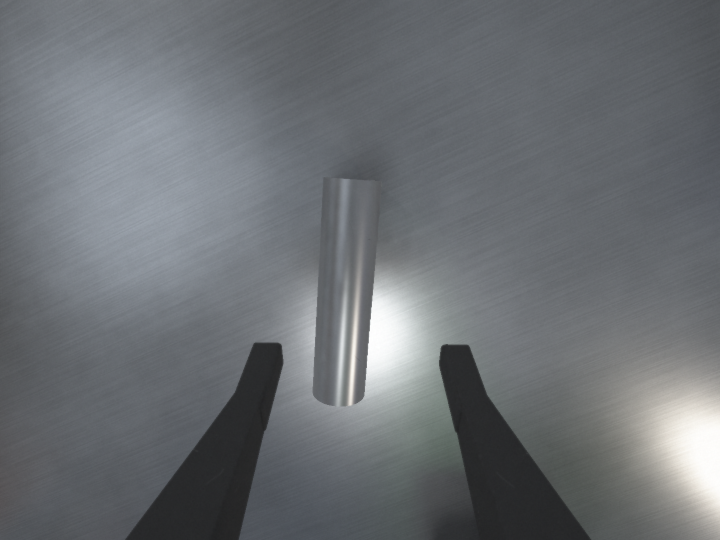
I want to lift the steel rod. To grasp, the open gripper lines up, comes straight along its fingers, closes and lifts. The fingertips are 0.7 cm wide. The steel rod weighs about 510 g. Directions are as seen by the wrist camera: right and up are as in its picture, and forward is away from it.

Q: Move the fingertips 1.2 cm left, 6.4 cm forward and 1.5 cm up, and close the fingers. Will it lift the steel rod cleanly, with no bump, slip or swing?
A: Yes

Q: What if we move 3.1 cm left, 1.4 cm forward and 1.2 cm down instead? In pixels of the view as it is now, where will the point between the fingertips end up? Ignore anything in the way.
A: [278, 379]

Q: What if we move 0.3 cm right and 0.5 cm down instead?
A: [368, 368]

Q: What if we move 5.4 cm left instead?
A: [202, 354]

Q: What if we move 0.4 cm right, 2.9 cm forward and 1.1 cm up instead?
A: [370, 312]
